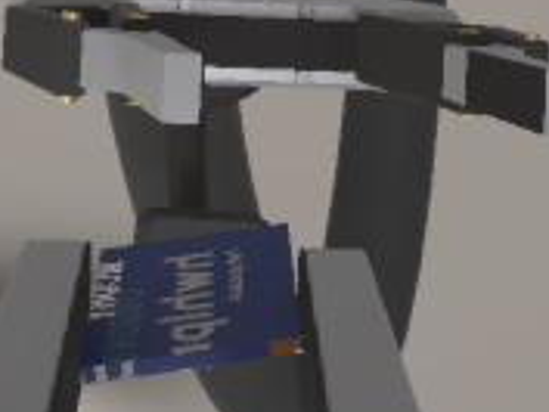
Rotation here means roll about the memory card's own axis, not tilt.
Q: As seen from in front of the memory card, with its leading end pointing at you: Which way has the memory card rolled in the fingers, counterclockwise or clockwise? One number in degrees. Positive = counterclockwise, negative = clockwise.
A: -10
